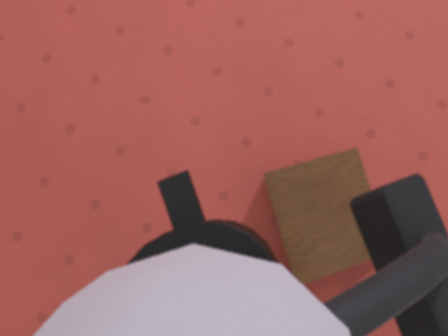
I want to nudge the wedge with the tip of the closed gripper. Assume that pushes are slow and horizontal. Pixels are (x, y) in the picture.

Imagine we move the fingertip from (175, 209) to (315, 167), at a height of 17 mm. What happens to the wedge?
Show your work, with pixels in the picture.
In the picture, it goes mostly right.
The center of mass is at (314, 217).
The push's line passes above the center of mass.
Pushing right, above the center of mass, turns it clockwise.
Answer: It slides, and turns clockwise by about 40° (seen from above).
